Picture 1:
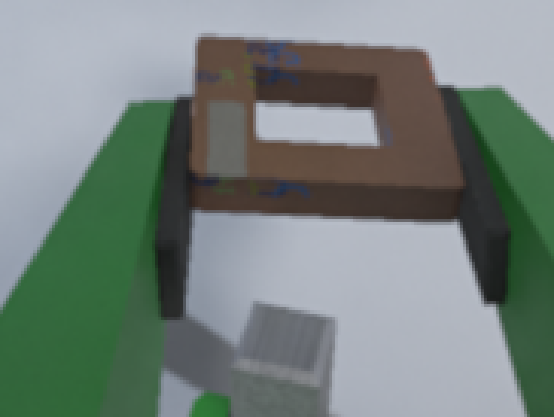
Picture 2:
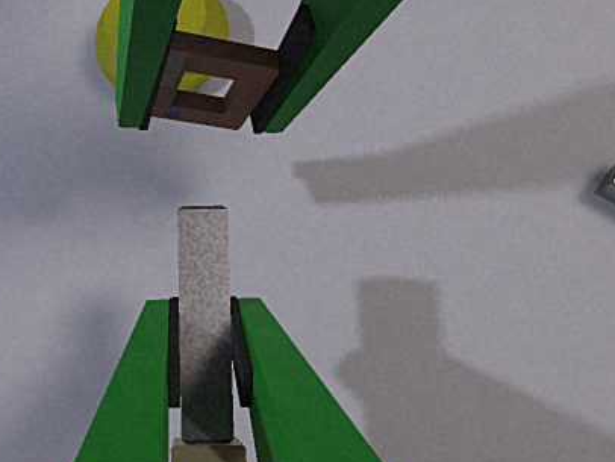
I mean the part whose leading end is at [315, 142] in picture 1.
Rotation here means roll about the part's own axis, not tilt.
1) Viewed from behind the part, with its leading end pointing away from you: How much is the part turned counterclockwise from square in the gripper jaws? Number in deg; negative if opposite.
1
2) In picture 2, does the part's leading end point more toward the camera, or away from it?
toward
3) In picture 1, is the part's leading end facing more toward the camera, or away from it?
away
